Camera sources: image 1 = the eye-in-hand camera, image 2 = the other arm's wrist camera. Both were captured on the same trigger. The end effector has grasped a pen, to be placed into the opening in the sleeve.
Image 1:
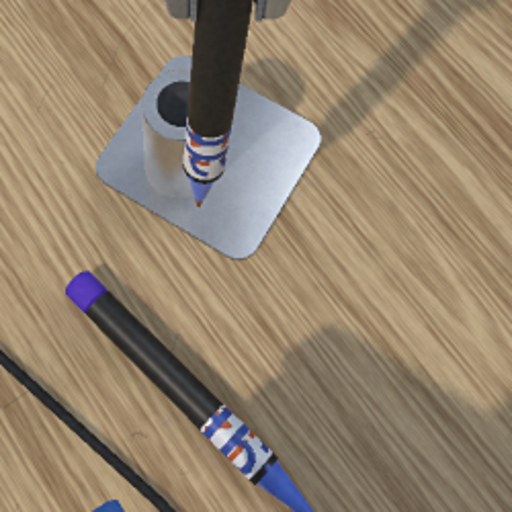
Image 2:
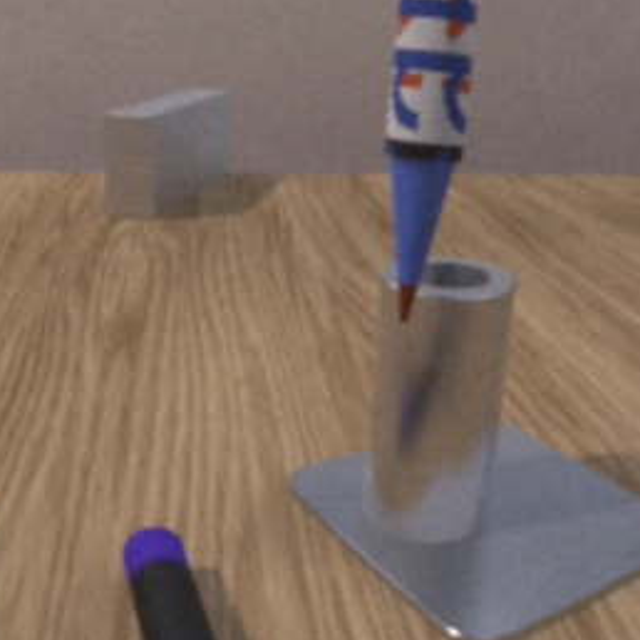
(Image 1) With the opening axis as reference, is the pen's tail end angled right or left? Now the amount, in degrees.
right, 0.6 degrees
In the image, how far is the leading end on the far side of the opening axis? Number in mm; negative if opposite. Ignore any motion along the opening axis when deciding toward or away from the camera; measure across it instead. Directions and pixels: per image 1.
-33
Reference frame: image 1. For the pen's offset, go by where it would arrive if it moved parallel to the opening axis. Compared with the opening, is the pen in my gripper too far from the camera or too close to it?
It's too close to the camera.
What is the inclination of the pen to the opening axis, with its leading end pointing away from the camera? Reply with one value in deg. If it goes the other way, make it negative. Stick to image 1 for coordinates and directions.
-6.3
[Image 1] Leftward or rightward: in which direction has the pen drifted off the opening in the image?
Rightward
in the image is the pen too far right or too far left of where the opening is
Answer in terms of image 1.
too far right
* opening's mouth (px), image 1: (182, 103)
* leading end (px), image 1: (198, 205)
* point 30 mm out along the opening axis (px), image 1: (184, 51)
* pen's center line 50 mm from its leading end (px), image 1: (211, 107)
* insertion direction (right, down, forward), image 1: [-0.02, 0.41, 0.91]
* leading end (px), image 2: (403, 321)
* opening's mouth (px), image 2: (448, 274)
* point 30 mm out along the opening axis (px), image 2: (460, 103)
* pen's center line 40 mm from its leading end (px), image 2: (435, 31)
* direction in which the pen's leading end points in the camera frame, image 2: [-0.09, 0.99, 0.11]
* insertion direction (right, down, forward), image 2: [-0.02, 0.98, 0.19]
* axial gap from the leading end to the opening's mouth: 3 mm
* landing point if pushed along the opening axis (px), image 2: (401, 340)
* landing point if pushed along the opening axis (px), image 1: (198, 209)
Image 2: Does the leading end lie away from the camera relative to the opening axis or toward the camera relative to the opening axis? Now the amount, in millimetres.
toward, 33 mm
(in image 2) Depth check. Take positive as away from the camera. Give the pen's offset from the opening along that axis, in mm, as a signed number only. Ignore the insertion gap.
-33
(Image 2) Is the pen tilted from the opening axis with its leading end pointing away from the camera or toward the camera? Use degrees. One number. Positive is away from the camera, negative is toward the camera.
-5.6
